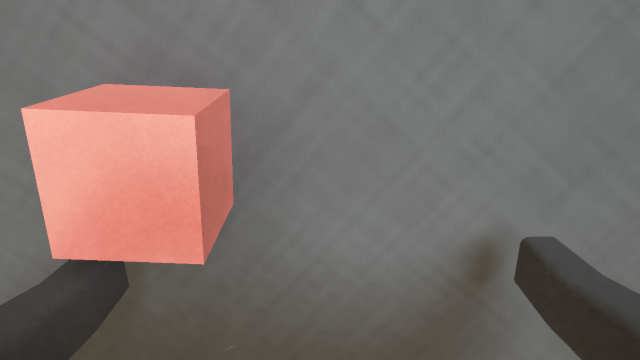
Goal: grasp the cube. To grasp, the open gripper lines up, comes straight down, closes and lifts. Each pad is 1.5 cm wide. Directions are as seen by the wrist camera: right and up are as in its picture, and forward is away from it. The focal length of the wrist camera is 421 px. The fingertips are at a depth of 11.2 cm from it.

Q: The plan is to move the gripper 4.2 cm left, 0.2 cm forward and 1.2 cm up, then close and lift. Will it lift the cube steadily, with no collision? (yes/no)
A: yes

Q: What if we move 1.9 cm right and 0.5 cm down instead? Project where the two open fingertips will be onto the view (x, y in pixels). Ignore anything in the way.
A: (195, 287) and (587, 282)
